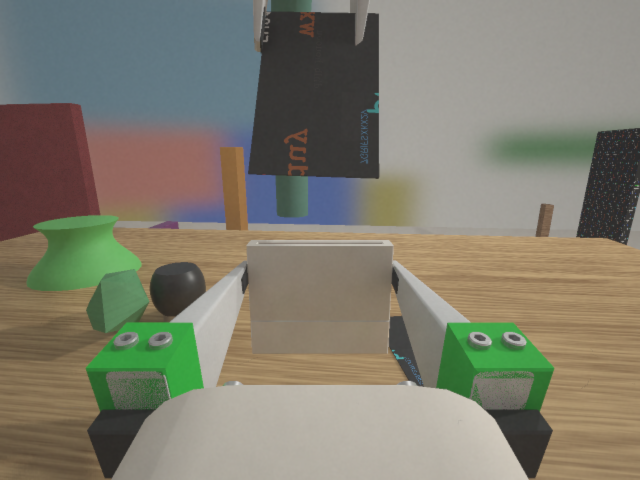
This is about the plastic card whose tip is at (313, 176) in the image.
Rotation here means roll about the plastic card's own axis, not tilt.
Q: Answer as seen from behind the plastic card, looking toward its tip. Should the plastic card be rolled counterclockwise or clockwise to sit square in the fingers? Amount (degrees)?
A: counterclockwise, 9 degrees
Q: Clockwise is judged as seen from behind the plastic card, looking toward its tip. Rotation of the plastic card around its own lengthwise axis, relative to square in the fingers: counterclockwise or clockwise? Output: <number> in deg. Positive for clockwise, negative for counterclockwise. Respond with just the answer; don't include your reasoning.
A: 9
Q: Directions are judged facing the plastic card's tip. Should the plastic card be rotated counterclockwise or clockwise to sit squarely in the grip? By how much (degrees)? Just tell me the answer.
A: clockwise, 9 degrees
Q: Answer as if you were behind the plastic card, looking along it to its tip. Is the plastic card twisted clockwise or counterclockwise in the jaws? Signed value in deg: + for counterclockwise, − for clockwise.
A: -9
